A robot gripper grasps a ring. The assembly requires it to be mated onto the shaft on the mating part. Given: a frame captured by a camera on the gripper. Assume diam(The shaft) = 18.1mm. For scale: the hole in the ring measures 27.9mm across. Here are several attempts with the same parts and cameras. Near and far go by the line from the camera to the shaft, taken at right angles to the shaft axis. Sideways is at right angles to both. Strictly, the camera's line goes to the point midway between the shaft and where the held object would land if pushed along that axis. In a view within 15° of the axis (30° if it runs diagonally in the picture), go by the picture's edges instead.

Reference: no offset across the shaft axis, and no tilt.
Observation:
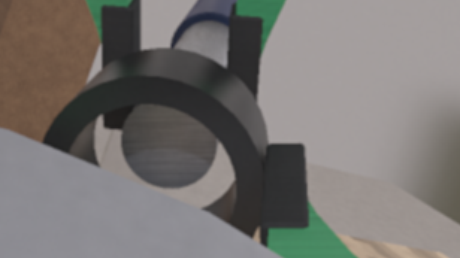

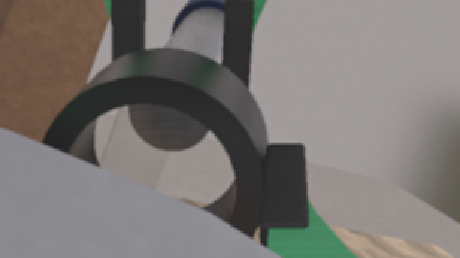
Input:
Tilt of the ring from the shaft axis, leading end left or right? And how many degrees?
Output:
0°
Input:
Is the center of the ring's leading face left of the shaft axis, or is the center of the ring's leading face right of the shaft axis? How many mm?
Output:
Right, 2.4 mm
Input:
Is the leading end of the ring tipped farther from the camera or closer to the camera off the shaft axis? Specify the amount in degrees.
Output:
0°
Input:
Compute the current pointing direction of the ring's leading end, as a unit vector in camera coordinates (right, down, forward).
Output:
[0.08, -0.20, 0.98]

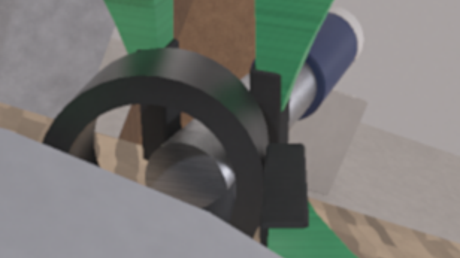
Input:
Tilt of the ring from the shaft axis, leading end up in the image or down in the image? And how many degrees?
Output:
Up, 11°
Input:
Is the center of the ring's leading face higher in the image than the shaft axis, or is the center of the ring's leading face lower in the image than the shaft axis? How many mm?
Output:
Higher, 8.0 mm
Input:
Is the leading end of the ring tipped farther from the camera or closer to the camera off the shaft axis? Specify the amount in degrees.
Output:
Farther, 13°
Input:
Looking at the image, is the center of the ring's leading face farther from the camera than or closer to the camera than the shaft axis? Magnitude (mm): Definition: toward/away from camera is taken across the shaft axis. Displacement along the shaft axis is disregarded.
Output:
Closer, 7.4 mm
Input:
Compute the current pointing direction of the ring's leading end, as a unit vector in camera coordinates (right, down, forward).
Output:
[0.08, -0.20, 0.98]

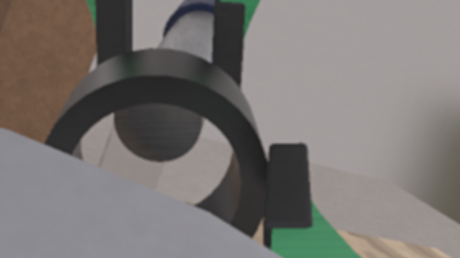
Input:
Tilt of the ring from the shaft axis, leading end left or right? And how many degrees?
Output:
Left, 8°
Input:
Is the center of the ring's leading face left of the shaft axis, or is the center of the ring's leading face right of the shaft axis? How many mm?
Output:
Right, 2.2 mm
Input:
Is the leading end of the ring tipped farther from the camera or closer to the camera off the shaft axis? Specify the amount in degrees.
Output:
Farther, 5°
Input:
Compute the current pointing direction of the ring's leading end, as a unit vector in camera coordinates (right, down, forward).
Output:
[-0.08, -0.19, 0.98]

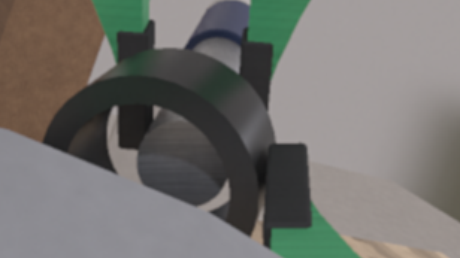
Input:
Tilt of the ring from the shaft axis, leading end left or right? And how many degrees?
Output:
Right, 8°
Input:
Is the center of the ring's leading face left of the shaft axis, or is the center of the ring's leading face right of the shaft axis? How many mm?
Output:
Left, 2.3 mm
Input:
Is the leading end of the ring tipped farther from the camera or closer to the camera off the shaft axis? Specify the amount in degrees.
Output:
Closer, 3°
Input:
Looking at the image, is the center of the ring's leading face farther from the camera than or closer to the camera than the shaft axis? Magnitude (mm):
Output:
Closer, 5.5 mm
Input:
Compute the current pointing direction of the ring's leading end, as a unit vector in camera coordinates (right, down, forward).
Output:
[0.22, -0.20, 0.95]

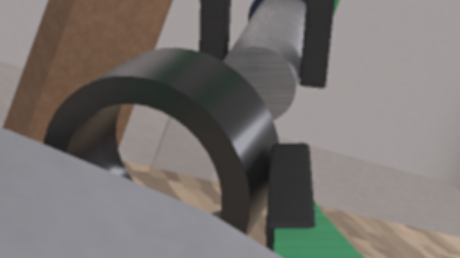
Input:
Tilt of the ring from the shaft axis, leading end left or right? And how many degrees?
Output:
Right, 9°
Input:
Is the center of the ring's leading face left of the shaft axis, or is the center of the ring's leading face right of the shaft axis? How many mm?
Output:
Left, 7.4 mm
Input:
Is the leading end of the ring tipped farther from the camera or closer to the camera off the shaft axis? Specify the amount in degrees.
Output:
Closer, 5°
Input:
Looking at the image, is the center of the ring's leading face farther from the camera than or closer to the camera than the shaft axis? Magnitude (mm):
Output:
Farther, 6.3 mm
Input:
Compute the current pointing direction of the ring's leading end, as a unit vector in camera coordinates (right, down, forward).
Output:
[0.33, -0.21, 0.92]

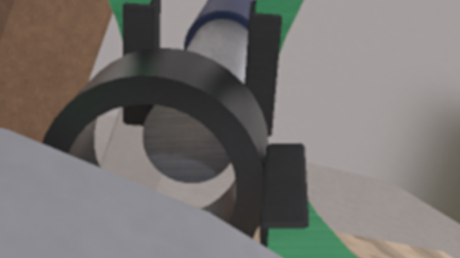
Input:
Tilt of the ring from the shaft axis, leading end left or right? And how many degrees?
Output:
0°
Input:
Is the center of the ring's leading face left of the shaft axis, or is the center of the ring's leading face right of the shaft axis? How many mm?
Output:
Left, 3.3 mm
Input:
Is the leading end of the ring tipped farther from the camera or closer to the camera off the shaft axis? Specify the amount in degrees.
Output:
0°
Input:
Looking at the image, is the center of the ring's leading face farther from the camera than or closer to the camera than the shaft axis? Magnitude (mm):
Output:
Farther, 1.4 mm
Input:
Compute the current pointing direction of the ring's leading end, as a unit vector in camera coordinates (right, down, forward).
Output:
[0.08, -0.20, 0.98]

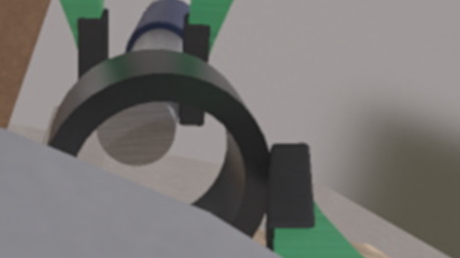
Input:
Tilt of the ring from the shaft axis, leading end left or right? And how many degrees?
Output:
Left, 9°
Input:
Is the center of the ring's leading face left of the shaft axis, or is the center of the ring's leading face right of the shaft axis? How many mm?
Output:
Right, 4.1 mm
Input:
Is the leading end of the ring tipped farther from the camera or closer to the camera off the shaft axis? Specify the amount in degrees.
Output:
Farther, 4°
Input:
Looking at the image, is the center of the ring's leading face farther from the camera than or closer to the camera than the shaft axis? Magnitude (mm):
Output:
Closer, 8.9 mm
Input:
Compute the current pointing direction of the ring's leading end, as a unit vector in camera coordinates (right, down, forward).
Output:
[-0.18, -0.17, 0.97]
